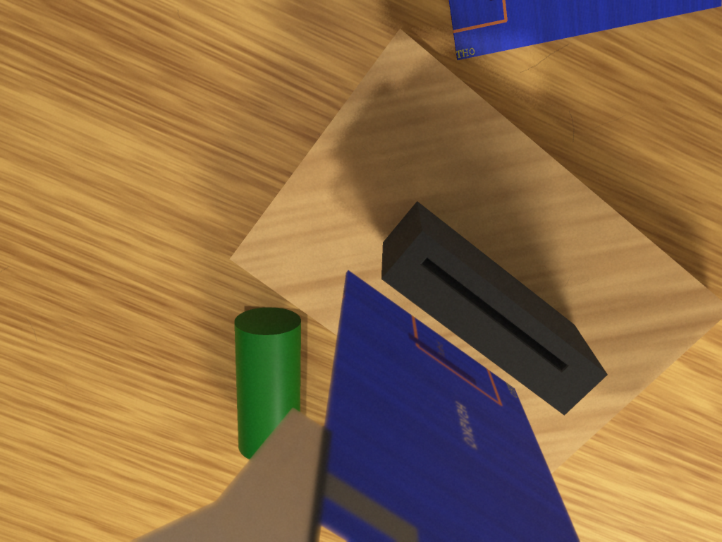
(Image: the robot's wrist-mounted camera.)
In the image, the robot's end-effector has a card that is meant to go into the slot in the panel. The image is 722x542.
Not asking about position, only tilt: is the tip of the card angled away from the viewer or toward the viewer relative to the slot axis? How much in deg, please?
away, 1 degree
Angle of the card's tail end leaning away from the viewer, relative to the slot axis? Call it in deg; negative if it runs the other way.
-1
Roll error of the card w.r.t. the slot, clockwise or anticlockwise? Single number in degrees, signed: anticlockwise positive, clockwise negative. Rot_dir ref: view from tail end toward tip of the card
1
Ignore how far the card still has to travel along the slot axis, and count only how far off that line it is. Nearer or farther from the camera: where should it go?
farther
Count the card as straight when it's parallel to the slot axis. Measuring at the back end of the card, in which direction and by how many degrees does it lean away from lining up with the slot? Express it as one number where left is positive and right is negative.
-2°
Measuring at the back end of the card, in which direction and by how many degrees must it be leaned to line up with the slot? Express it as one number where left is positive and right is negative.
+2°
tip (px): (432, 331)
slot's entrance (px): (496, 316)
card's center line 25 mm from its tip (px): (443, 380)
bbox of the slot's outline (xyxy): [421, 257, 567, 371]
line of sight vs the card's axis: 25 degrees
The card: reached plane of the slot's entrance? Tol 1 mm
no
